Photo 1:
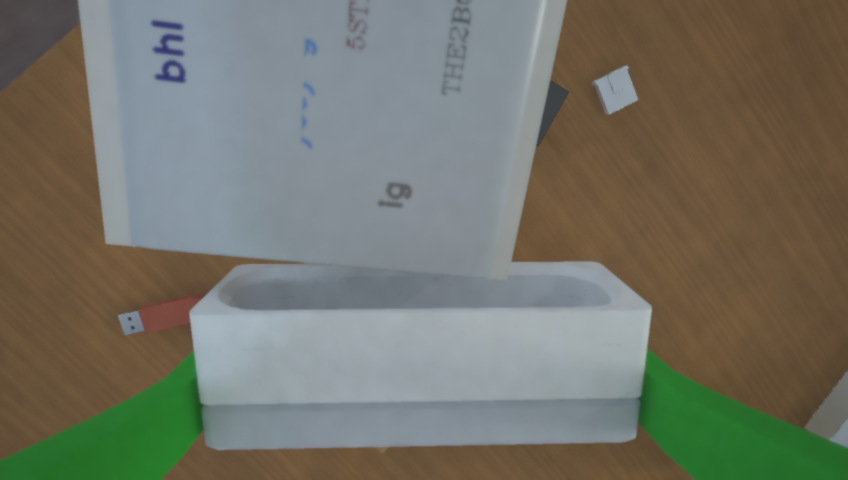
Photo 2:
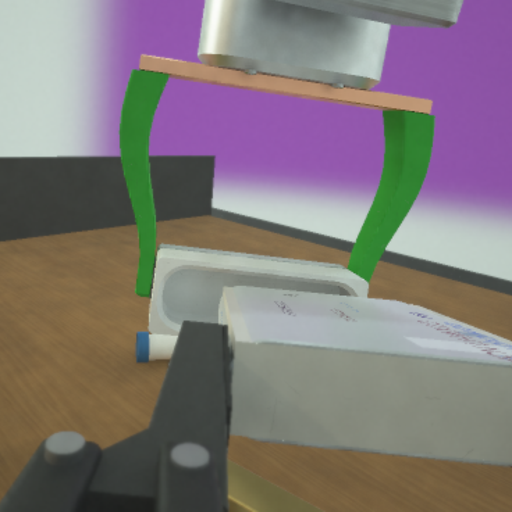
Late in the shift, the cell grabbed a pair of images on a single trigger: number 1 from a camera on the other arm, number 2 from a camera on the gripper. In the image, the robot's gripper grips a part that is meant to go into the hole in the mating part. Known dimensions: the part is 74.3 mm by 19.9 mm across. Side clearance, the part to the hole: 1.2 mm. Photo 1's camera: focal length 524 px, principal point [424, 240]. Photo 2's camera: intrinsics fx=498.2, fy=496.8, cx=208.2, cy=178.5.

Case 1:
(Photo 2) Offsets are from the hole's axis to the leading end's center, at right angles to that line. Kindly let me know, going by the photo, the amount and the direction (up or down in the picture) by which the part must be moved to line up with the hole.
Up, 3 mm

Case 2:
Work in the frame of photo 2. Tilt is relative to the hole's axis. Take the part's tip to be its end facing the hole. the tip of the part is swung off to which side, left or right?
right

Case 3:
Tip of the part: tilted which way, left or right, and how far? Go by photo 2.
6° to the right

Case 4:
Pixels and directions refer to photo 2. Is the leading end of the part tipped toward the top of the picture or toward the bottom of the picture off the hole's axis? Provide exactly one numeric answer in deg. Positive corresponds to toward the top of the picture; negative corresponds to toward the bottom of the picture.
-9

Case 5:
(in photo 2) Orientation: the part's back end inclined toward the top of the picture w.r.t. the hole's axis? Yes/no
Yes
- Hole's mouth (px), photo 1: [421, 284]
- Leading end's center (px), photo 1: [322, 243]
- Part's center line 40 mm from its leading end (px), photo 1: [335, 30]
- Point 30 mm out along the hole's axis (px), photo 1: [421, 136]
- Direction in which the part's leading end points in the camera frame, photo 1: [-0.13, 0.91, 0.38]
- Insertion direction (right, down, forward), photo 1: [0.00, 0.97, 0.26]
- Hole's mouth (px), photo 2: [260, 306]
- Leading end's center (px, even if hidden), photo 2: [317, 319]
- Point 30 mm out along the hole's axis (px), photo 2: [279, 335]
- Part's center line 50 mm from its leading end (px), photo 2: [356, 353]
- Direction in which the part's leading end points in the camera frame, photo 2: [0.00, 0.09, 1.00]
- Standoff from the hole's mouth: 9 mm
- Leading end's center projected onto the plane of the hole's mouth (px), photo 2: [310, 312]
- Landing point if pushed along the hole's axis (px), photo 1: [324, 284]
